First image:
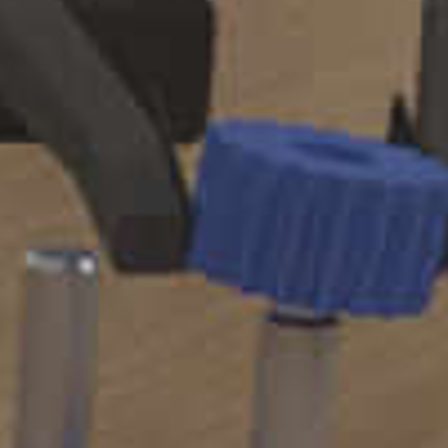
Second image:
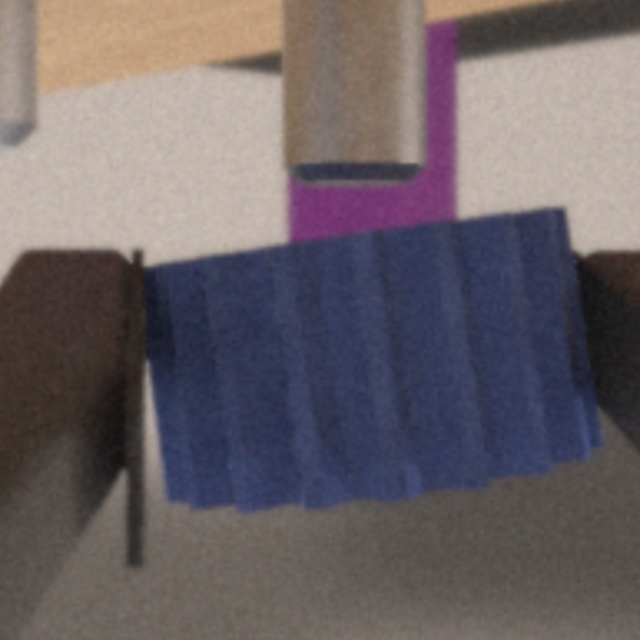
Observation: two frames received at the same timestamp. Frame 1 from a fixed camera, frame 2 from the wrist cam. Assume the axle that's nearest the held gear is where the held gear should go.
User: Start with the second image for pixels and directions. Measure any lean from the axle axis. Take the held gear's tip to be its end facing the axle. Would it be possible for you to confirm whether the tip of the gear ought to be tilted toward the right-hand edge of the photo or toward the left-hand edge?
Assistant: It ought to be tilted toward the right-hand edge.

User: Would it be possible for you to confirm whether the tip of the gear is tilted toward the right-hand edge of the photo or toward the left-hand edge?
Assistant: It is tilted toward the left-hand edge.

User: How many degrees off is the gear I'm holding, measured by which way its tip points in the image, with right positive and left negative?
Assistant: -8°

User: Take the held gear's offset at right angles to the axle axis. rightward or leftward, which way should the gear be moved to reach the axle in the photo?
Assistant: rightward
